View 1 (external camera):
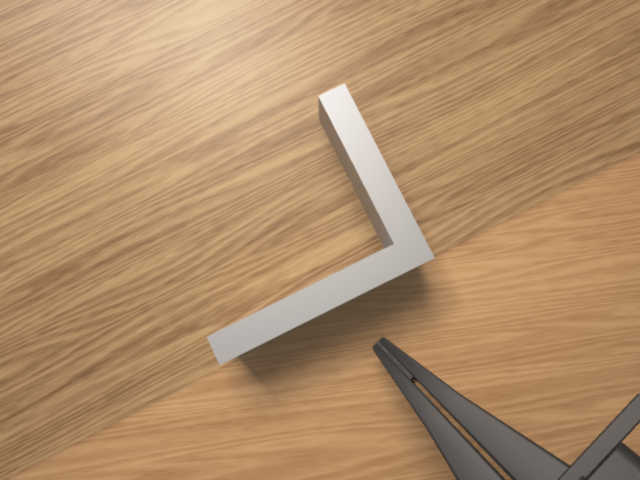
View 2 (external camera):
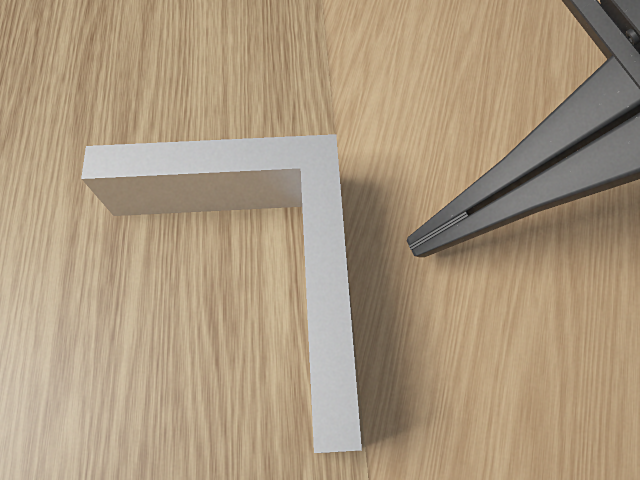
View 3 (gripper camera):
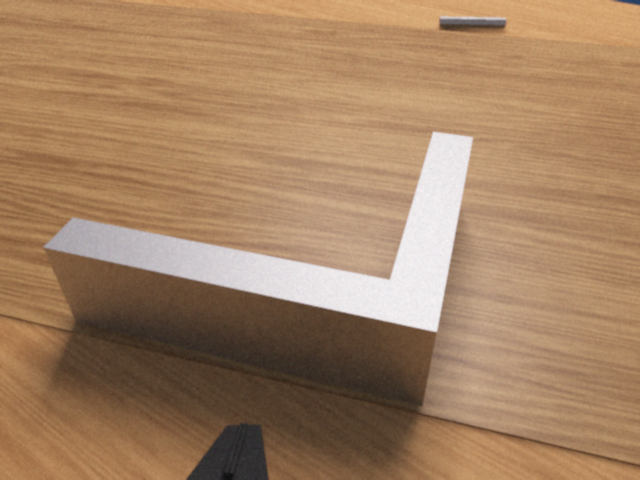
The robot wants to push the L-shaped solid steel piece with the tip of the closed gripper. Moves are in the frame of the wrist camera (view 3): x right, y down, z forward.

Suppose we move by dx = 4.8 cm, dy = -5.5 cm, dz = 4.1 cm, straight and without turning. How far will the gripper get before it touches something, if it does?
About 2.8 cm

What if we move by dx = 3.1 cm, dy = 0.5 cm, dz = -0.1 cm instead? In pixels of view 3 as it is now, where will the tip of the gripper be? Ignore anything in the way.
(371, 459)

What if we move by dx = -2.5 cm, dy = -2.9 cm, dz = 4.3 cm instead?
(183, 300)
